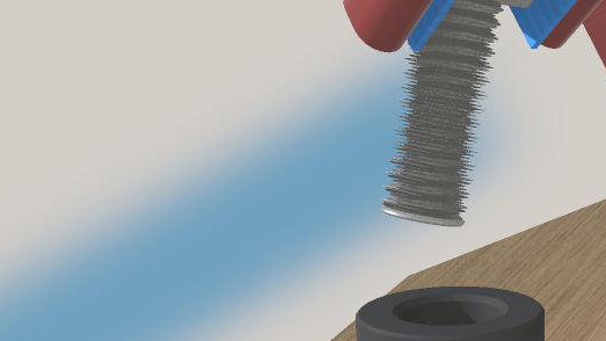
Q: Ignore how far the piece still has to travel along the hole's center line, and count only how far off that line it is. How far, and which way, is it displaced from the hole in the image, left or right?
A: 3.3 mm left
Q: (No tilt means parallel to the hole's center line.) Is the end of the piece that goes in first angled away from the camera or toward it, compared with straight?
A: toward
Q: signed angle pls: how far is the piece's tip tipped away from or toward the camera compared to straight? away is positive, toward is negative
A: -4°
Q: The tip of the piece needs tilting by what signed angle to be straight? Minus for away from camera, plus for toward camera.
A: -4°
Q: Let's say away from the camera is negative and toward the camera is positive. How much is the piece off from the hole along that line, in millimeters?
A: -11.3 mm
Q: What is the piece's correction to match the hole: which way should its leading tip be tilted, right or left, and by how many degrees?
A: Right, 12 degrees
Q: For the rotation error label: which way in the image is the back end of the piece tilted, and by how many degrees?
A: Right, 12°
